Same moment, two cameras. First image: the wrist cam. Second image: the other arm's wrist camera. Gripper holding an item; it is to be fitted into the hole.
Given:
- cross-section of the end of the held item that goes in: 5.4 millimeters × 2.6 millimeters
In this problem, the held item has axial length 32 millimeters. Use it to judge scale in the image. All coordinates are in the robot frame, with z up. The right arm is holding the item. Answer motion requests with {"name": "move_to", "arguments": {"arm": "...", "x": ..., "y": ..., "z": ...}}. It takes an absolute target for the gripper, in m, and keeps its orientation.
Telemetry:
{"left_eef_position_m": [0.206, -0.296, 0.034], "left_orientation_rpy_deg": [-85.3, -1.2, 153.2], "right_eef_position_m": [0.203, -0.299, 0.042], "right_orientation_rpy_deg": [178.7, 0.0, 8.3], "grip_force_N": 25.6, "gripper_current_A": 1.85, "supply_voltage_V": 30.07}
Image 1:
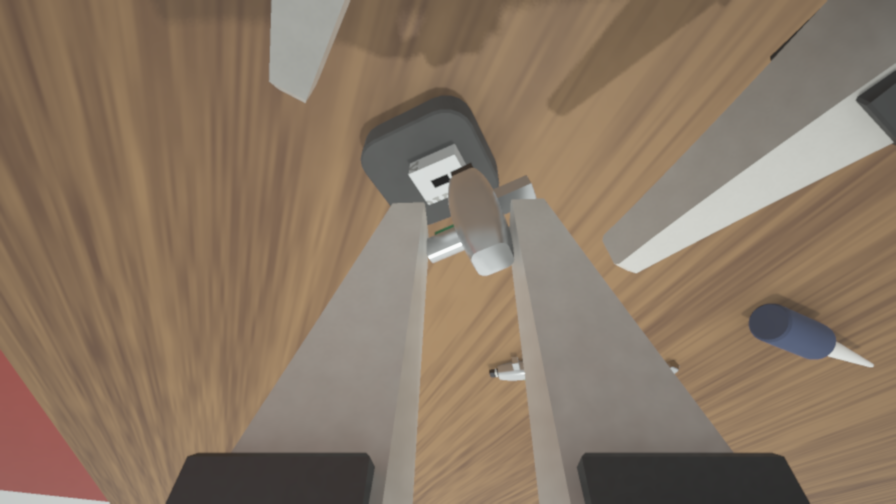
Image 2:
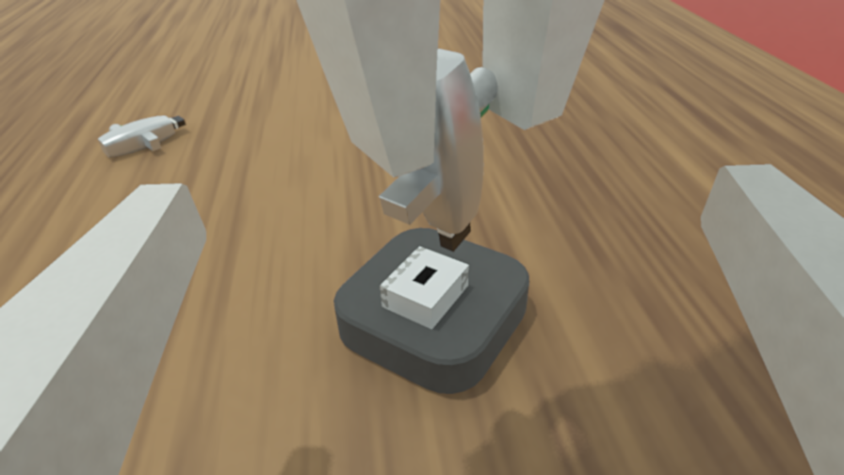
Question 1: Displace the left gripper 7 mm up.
{"name": "move_to", "arguments": {"arm": "left", "x": 0.206, "y": -0.296, "z": 0.041}}
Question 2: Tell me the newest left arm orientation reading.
[-85.3, -1.2, 153.2]
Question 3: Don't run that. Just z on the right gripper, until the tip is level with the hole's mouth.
{"name": "move_to", "arguments": {"arm": "right", "x": 0.203, "y": -0.299, "z": 0.015}}
